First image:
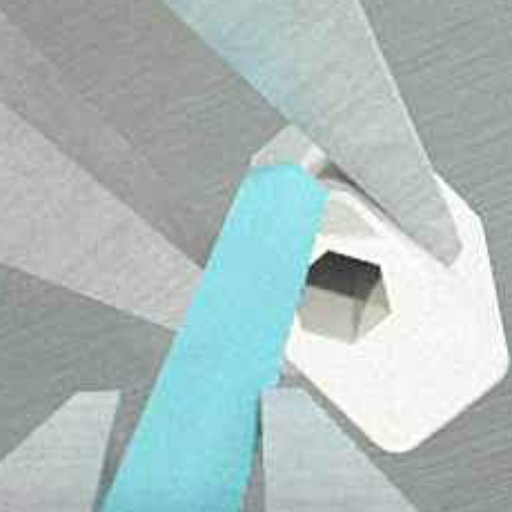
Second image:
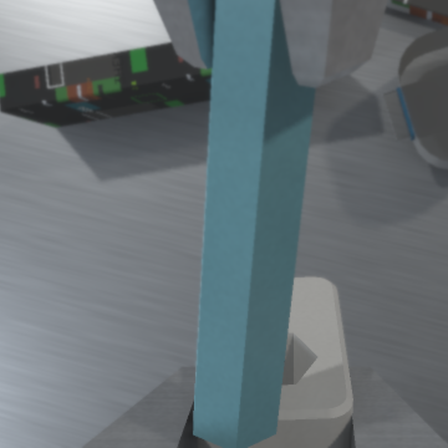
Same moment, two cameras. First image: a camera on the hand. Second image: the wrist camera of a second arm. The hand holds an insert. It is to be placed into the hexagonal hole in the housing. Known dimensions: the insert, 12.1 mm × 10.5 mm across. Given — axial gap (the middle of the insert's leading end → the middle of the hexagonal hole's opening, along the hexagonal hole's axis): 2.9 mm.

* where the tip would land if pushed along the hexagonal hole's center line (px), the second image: [235, 434]
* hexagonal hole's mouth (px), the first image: [340, 297]
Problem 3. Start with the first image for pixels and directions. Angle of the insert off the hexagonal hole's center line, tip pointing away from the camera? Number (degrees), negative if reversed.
-2.6
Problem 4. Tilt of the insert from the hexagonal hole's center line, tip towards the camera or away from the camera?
towards
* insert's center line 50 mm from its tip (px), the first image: [201, 433]
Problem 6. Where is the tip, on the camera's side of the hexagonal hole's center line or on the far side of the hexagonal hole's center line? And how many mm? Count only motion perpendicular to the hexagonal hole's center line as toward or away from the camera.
camera's side, 14 mm
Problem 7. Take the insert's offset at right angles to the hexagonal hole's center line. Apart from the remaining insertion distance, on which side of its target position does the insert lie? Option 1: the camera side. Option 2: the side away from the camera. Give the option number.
1
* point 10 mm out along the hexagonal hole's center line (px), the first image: [339, 335]
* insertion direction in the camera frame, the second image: [-0.01, 0.92, 0.38]
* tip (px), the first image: [283, 201]
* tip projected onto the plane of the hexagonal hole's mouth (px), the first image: [284, 192]
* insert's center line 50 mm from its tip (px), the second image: [265, 48]
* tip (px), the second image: [234, 416]
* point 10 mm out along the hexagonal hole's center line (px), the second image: [270, 301]
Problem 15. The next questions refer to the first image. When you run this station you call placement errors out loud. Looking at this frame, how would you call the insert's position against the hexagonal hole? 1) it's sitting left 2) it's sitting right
1
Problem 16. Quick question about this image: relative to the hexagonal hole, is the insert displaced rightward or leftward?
It's displaced leftward.
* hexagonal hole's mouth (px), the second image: [271, 358]
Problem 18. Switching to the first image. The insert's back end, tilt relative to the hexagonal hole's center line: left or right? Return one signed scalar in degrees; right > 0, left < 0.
-5.2
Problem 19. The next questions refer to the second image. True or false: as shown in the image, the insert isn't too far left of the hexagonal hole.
False
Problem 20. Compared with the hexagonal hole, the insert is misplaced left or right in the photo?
Left
